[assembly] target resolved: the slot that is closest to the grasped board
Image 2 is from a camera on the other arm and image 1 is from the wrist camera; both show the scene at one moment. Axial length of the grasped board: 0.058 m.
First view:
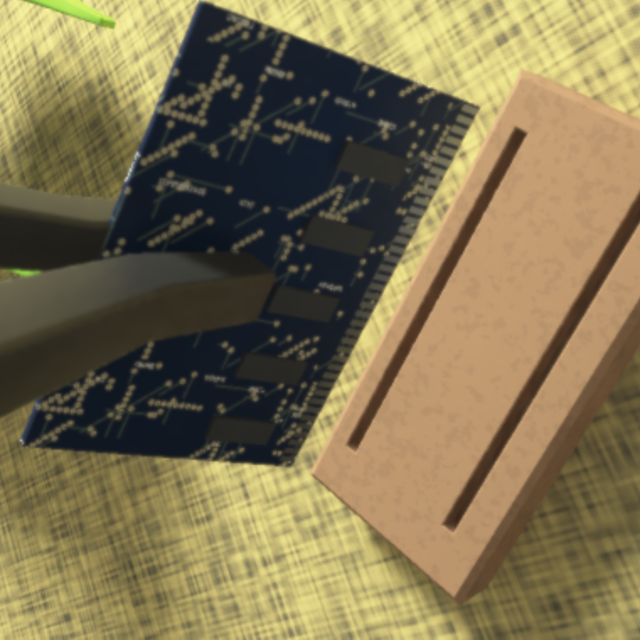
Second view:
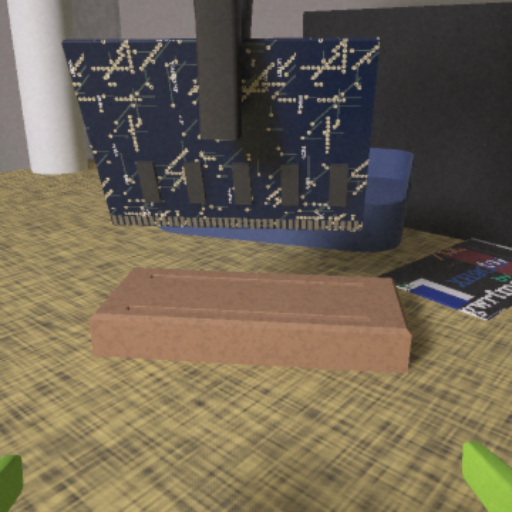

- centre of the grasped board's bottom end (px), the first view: (377, 297)
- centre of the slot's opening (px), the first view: (430, 300)
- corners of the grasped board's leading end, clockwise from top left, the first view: (470, 113), (476, 116), (295, 460), (292, 455)
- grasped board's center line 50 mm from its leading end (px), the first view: (148, 250)
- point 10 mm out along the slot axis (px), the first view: (408, 302)
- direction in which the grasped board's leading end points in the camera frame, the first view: [0.84, 0.19, 0.51]
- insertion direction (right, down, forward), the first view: [0.66, 0.01, 0.75]
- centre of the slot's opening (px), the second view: (245, 313)
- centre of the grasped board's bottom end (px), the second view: (235, 226)
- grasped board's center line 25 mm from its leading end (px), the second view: (228, 157)
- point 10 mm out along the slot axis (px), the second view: (245, 285)
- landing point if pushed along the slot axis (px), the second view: (236, 309)
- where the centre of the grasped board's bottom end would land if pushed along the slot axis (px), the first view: (447, 292)
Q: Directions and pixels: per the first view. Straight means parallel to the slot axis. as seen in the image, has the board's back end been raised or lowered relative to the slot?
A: it's been raised.
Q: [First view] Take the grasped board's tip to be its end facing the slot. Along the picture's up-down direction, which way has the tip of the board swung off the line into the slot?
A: Downward
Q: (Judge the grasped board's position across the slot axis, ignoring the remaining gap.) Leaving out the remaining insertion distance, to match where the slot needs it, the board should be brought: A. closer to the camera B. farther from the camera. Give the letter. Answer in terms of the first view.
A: B
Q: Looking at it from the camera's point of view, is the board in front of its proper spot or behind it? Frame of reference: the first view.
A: front
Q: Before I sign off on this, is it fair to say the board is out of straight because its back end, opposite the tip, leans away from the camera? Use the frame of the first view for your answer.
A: Yes
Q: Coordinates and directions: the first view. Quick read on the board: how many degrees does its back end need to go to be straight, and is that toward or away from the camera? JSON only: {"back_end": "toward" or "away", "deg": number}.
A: {"back_end": "toward", "deg": 16.0}
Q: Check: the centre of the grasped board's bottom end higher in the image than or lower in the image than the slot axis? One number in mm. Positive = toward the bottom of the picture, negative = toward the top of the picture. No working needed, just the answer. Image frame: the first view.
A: -1
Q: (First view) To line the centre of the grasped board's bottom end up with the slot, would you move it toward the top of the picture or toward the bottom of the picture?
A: down
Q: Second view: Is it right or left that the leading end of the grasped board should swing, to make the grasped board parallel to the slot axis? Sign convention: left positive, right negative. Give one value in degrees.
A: 3.6
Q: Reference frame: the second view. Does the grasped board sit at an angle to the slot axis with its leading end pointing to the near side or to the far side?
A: far side
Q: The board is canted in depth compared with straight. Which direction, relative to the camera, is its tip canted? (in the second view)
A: Away from the camera
